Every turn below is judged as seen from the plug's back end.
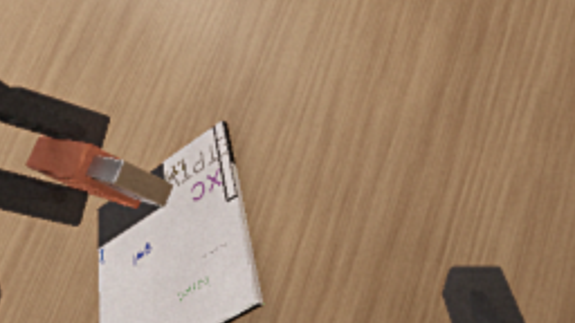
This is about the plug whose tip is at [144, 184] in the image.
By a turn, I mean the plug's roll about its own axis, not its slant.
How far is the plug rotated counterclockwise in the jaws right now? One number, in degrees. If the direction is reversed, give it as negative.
9
